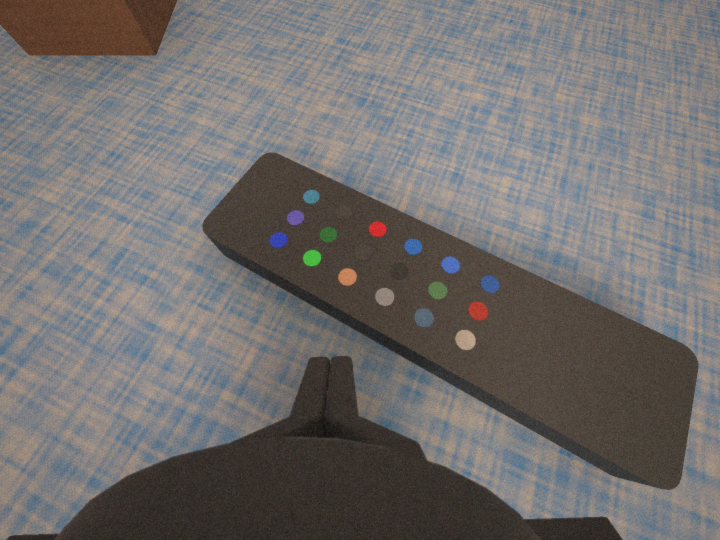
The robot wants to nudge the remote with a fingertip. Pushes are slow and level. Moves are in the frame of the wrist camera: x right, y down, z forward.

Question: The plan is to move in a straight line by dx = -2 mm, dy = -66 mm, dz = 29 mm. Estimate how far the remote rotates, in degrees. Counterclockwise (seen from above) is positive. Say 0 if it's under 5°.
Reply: -26

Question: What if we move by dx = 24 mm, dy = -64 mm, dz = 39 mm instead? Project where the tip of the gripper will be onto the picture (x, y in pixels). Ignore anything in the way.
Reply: [389, 219]
